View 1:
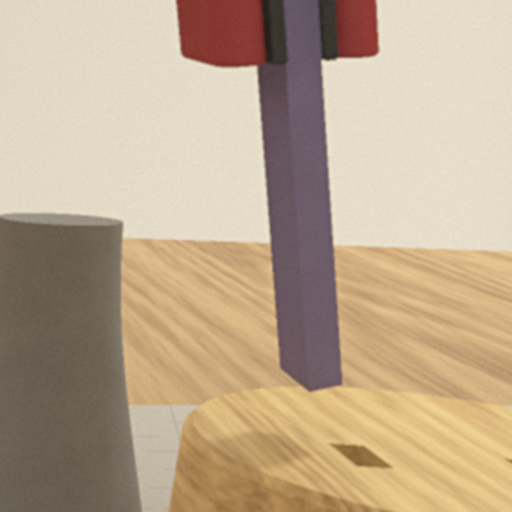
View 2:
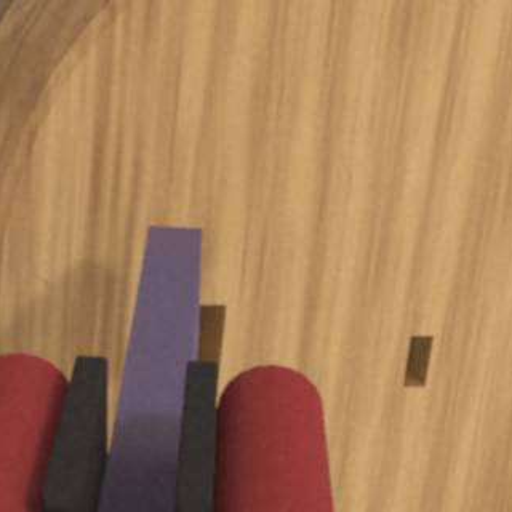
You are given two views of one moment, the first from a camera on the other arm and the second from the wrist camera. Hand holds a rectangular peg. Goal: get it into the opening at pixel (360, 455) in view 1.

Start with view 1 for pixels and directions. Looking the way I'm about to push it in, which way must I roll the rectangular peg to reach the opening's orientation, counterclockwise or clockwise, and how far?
Clockwise, 4°.

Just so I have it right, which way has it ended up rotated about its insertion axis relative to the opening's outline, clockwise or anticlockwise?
Anticlockwise

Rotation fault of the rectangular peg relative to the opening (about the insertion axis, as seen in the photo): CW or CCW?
CCW

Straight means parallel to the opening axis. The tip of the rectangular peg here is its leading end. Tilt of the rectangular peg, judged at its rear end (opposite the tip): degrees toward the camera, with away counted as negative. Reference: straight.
11°

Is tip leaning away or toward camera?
away

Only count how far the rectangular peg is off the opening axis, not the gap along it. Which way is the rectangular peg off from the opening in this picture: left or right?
left

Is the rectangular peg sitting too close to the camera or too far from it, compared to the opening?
Too far

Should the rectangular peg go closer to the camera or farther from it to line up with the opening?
Closer

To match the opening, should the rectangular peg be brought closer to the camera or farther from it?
Closer

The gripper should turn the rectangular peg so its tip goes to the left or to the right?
So the tip goes to the left.

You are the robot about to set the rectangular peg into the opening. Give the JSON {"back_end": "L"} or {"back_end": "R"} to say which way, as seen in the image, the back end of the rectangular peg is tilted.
{"back_end": "L"}

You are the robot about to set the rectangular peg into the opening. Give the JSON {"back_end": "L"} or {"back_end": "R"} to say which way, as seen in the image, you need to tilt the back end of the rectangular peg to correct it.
{"back_end": "R"}
